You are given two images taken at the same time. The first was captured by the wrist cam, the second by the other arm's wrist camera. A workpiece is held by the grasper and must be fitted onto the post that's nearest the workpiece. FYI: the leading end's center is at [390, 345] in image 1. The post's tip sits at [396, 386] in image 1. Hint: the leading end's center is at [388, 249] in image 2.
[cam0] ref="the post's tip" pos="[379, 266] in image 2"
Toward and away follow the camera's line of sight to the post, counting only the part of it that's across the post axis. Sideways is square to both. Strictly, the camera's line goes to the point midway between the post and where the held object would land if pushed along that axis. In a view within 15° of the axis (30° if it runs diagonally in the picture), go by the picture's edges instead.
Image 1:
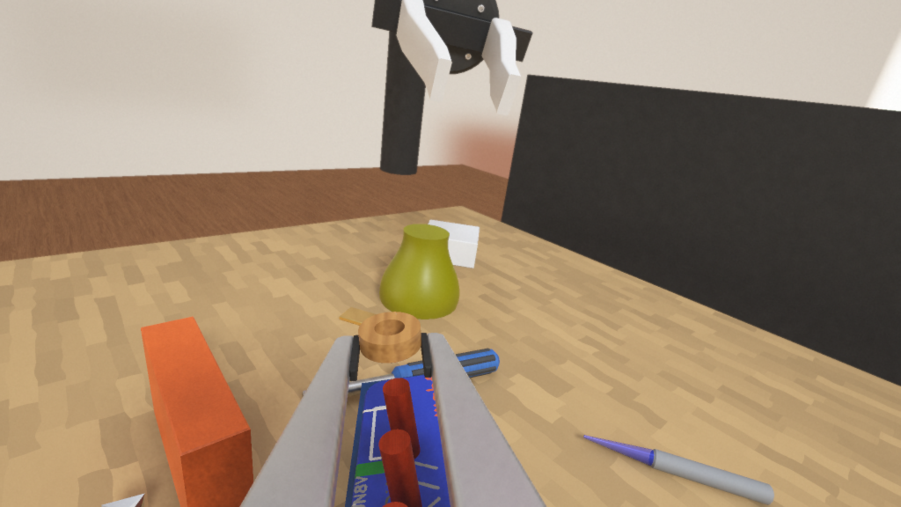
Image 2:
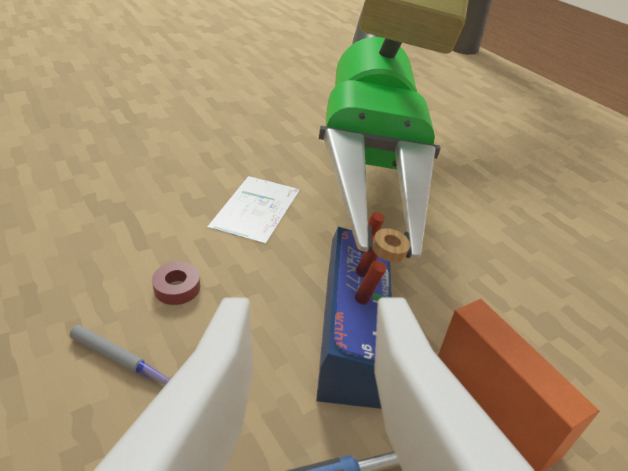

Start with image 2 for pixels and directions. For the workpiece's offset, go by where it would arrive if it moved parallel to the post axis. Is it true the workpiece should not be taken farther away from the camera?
No
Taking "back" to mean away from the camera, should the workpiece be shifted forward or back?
back
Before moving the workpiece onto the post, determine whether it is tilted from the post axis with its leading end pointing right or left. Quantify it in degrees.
Right, 4 degrees
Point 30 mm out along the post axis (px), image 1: [382, 311]
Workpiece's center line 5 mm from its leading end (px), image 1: [389, 332]
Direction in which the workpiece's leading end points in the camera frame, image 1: [0.02, 0.93, 0.38]
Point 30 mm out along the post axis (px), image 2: [399, 229]
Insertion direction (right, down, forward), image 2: [-0.29, 0.72, 0.63]
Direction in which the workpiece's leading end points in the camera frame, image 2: [-0.21, 0.73, 0.65]
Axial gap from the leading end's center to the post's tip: 15.8 mm
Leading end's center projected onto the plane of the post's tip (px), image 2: [378, 268]
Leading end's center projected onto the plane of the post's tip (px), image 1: [397, 382]
